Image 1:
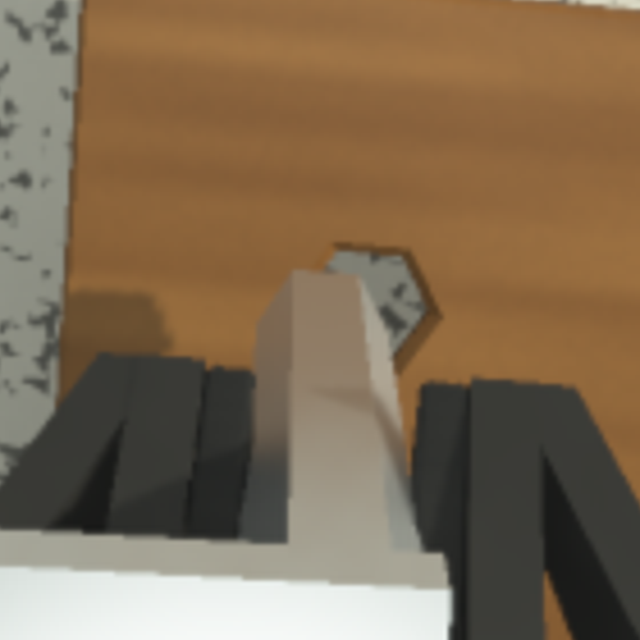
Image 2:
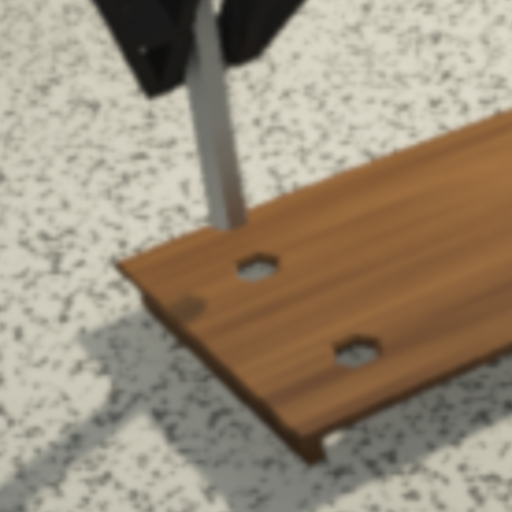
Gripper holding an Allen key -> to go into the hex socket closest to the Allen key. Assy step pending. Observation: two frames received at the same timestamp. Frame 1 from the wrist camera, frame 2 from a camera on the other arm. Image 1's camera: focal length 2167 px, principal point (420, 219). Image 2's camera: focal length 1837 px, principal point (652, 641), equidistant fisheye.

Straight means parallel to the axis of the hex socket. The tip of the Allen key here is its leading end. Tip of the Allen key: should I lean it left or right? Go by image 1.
Right.

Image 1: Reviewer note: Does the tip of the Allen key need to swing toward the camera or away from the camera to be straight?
The tip needs to swing 4.7° toward the camera.

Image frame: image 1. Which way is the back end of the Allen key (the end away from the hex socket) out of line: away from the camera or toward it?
Toward it

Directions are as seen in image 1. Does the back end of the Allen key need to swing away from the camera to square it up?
Yes

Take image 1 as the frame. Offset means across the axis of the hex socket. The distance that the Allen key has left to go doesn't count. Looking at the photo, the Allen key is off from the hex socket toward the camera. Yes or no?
Yes

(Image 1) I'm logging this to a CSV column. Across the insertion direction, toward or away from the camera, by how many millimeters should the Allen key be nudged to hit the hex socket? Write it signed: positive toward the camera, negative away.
-2

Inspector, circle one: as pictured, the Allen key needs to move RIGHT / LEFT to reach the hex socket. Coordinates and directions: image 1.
Right

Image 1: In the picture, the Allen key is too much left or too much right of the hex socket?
Too much left

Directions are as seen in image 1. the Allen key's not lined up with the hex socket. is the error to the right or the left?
to the left
